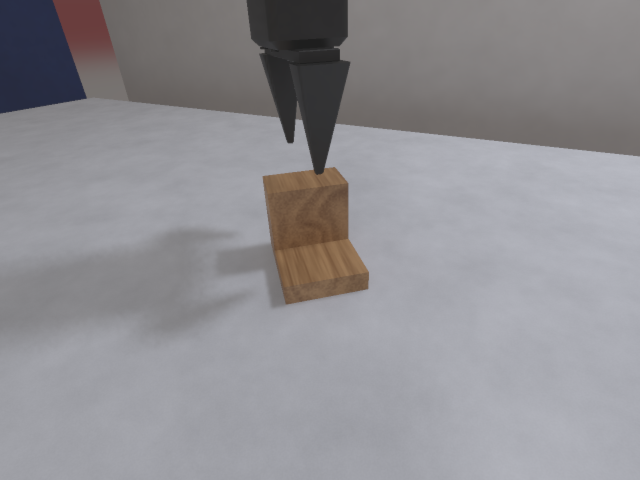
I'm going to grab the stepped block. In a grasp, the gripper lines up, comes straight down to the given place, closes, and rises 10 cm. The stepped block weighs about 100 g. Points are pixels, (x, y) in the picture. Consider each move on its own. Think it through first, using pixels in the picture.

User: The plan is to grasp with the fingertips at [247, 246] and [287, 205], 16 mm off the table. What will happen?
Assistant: Way in: clear.
The fingers overlap it by 43 mm from their tips.
They meet a corner or a slope.
That's too steep for friction to hold.
Answer: It slips out as the fingers close.

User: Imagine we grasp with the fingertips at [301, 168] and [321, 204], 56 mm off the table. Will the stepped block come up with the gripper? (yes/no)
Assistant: Way in: clear.
The fingers overlap it by 5 mm from their tips.
Width at the pads: 35 mm
Once gripped, the pads press on it head-on.
Weight: about 100 g
Center of mass: [309, 227], 11 mm horizontally from the middle of where it's gripped
The pads can hold that.
Answer: yes

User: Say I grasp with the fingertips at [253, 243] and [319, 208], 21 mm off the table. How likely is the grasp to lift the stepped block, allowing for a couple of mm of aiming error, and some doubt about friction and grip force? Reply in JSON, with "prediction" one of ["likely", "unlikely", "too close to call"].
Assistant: Way in: clear.
The fingers overlap it by 40 mm from their tips.
They meet a corner or a slope.
That's too steep for friction to hold.
Answer: {"prediction": "unlikely"}

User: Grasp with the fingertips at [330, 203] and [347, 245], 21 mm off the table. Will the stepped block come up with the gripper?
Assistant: Way in: clear.
The fingers overlap it by 40 mm from their tips.
Width at the pads: 36 mm
Once gripped, the pads press on it head-on.
Weight: about 100 g
Center of mass: [309, 227], 31 mm horizontally from the middle of where it's gripped
The pads can hold that.
Answer: Yes.

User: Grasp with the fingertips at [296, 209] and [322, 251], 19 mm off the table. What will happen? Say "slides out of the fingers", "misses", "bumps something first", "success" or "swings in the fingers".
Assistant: Way in: clear.
The fingers overlap it by 42 mm from their tips.
Width at the pads: 36 mm
Once gripped, the pads press on it head-on.
Weight: about 100 g
Center of mass: [309, 227], 12 mm horizontally from the middle of where it's gripped
The pads can hold that.
Answer: success

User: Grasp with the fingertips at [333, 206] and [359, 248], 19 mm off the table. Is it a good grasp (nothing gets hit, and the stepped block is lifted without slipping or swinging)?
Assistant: Way in: clear.
The fingers overlap it by 42 mm from their tips.
Width at the pads: 35 mm
Once gripped, the pads press on it head-on.
Weight: about 100 g
Center of mass: [309, 227], 31 mm horizontally from the middle of where it's gripped
The pads can hold that.
Answer: Yes

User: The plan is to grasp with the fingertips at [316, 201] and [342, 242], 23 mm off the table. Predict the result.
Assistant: Way in: clear.
The fingers overlap it by 38 mm from their tips.
Width at the pads: 35 mm
Once gripped, the pads press on it head-on.
Weight: about 100 g
Center of mass: [309, 227], 21 mm horizontally from the middle of where it's gripped
The pads can hold that.
Answer: It's held firmly, and lifts cleanly.

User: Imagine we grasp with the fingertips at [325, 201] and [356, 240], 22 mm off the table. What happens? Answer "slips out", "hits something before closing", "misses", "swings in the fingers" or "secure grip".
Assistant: Way in: clear.
The fingers overlap it by 39 mm from their tips.
Width at the pads: 35 mm
Once gripped, the pads press on it head-on.
Weight: about 100 g
Center of mass: [309, 227], 31 mm horizontally from the middle of where it's gripped
The pads can hold that.
Answer: secure grip
